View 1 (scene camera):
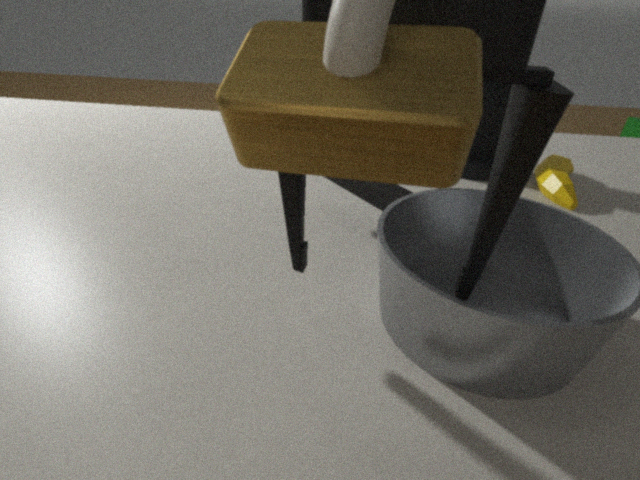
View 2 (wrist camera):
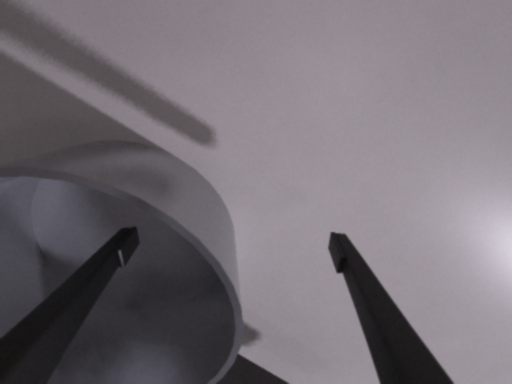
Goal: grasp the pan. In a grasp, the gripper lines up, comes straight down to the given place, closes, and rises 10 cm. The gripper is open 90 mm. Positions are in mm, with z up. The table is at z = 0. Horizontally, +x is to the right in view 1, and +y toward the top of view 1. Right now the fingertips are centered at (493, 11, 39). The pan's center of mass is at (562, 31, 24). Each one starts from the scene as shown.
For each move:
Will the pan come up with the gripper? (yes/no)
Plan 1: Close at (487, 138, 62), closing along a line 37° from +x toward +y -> no
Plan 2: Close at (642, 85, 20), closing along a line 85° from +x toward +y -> no
